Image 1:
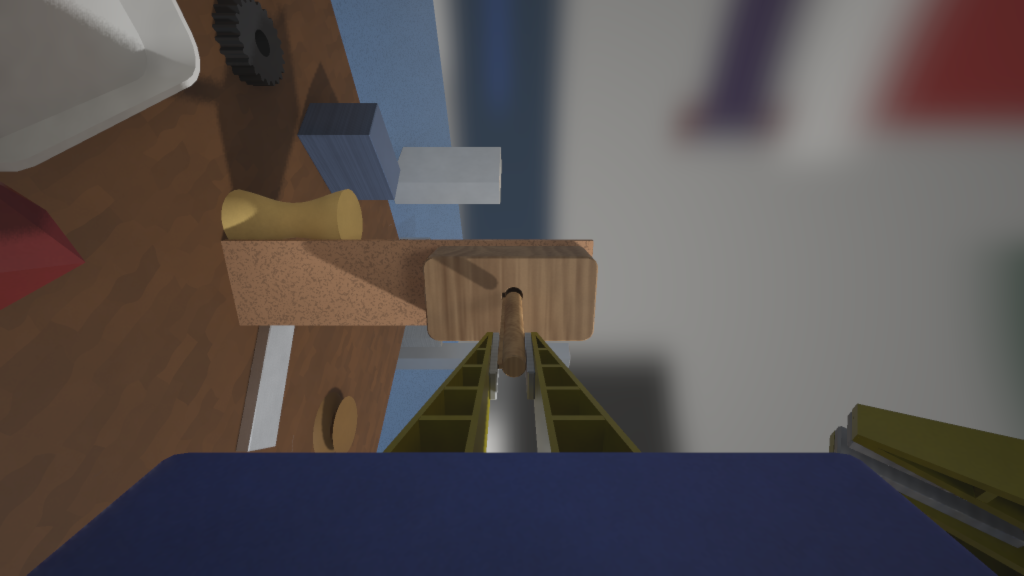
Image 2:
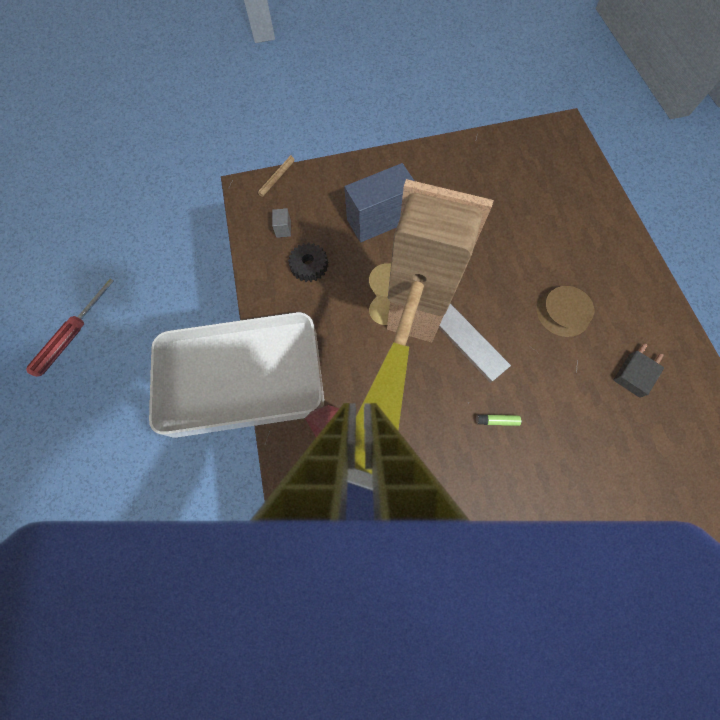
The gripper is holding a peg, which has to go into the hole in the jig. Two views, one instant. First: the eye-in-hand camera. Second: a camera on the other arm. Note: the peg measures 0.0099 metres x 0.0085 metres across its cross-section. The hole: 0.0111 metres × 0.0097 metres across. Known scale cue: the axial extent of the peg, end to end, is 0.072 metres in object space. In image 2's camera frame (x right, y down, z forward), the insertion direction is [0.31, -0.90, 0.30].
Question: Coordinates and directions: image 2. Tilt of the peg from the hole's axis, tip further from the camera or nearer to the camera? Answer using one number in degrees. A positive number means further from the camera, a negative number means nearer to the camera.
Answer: 0
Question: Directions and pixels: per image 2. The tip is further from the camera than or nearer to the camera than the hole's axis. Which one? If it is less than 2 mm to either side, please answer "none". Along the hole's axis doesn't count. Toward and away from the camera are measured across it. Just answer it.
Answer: none
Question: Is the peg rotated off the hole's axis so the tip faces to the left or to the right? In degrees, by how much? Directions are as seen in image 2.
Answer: 0°
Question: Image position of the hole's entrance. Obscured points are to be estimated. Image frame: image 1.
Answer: (513, 295)
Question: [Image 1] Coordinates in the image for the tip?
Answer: (513, 299)
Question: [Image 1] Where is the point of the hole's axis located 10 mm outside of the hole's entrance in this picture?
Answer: (513, 302)
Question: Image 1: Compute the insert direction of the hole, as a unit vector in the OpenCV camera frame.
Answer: [0.00, -0.29, 0.96]
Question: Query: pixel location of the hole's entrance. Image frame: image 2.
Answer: (419, 278)
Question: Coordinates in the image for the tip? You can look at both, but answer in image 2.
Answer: (418, 284)
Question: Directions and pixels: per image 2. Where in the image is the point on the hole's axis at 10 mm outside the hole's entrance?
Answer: (415, 290)
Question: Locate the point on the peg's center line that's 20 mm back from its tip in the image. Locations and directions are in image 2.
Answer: (410, 309)
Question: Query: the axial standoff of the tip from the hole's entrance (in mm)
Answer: 4.9
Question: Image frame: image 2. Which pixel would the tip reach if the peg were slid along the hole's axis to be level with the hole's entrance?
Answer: (419, 278)
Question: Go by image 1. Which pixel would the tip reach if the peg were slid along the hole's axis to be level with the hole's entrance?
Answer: (513, 296)
